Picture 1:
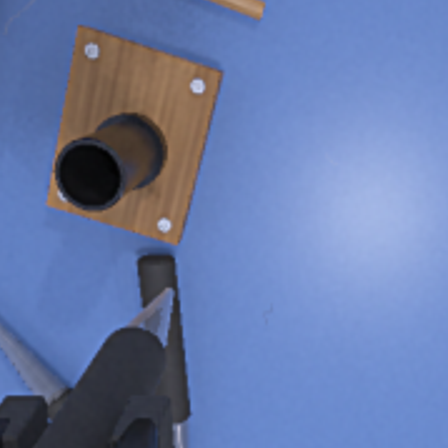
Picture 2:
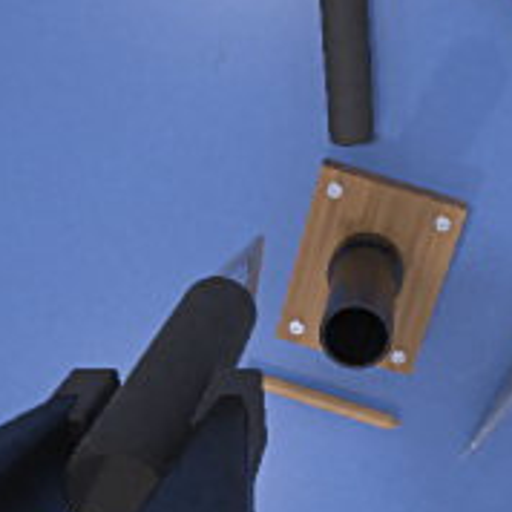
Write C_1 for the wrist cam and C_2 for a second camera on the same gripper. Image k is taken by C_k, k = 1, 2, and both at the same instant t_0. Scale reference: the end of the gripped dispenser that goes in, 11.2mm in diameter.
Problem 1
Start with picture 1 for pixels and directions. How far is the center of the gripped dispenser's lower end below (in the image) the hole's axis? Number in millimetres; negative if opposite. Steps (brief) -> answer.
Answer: Tip at (169, 291), hole at (90, 175)
Gap along the axis ≈ 10.0 mm
Pushed straight in, it lands at (175, 280)
Its miss has a component of 105.4 px down in the image
Scale that way ≈ 3.97 px/mm
Offset = 105.4 / 3.97 = 26.5 mm
Answer: 26.5
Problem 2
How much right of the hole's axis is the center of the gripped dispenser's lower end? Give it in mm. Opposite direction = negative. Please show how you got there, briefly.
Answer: Tip at (169, 291), hole at (90, 175)
Gap along the axis ≈ 10.0 mm
Pushed straight in, it lands at (175, 280)
Its miss has a component of 76.1 px right
Scale that way ≈ 3.95 px/mm
Offset = 76.1 / 3.95 = 19.3 mm
Answer: 19.3
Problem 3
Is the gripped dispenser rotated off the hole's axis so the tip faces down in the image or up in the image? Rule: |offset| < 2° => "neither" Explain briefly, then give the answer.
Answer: Tip at (169, 291)
50 mm back along its center line: (128, 367)
If it were straight, that would be at (128, 367)
The difference has a component of 0.0 px up in the image
At about 4.9 px/mm, that's 0.0 / 4.9 = 0.0 mm
Its tail end leans asin(0.0 / 50) = 0° that way
Answer: neither
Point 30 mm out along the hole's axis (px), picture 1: (54, 197)
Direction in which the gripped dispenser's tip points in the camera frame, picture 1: [0.00, -0.41, 0.91]
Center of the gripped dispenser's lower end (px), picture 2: (260, 239)
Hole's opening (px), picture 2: (355, 336)
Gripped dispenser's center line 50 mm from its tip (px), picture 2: (213, 323)
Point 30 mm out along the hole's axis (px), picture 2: (347, 390)
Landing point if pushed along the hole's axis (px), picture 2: (267, 226)
